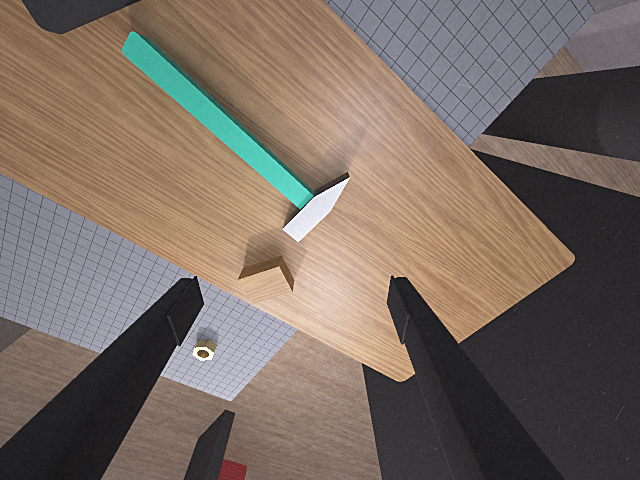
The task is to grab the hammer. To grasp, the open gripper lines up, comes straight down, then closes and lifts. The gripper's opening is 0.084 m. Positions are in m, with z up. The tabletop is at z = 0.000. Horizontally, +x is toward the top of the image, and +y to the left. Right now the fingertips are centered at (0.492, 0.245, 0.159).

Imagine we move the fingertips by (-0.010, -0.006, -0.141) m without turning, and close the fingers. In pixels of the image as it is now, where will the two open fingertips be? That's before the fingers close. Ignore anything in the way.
(268, 203) and (356, 203)

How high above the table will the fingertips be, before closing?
0.018 m

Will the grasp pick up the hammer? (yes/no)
yes

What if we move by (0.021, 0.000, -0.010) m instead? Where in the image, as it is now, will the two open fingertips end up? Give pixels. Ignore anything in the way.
(199, 237) and (389, 237)

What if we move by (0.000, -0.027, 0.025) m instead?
(249, 334) and (480, 333)

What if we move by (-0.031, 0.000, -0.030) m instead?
(231, 299) and (370, 298)

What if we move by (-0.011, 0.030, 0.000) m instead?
(141, 309) and (321, 308)
